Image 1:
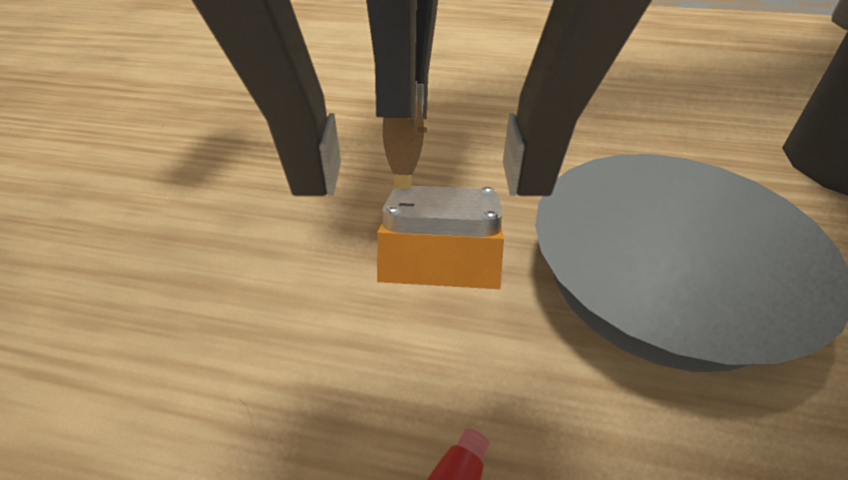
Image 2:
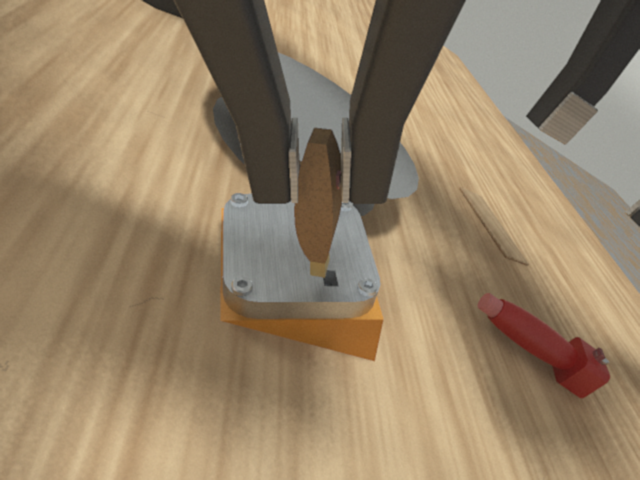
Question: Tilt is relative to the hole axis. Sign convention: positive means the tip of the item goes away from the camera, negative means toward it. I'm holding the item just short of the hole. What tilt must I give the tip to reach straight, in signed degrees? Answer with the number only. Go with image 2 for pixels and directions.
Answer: -3.5
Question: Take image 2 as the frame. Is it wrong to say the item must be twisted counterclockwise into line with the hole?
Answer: No
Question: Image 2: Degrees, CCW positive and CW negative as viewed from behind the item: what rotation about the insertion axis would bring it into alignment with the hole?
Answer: 20.0°
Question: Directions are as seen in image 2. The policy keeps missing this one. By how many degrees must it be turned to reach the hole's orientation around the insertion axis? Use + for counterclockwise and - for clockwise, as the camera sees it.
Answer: 20.0°
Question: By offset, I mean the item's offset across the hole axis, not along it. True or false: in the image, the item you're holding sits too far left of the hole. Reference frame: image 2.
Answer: True
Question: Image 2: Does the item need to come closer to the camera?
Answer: No.
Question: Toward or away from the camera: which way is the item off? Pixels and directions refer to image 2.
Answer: Toward the camera
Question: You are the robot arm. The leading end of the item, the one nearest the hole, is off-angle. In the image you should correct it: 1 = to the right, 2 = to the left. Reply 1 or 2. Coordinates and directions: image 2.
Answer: 2
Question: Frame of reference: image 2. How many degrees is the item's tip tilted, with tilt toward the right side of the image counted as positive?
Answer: 8.5°
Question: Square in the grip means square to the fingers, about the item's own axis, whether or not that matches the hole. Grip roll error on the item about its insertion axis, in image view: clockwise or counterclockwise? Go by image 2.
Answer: clockwise
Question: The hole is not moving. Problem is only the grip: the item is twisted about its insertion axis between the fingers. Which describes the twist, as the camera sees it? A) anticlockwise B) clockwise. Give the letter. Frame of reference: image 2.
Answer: B
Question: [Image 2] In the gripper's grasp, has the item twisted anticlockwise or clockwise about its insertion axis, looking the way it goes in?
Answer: Clockwise
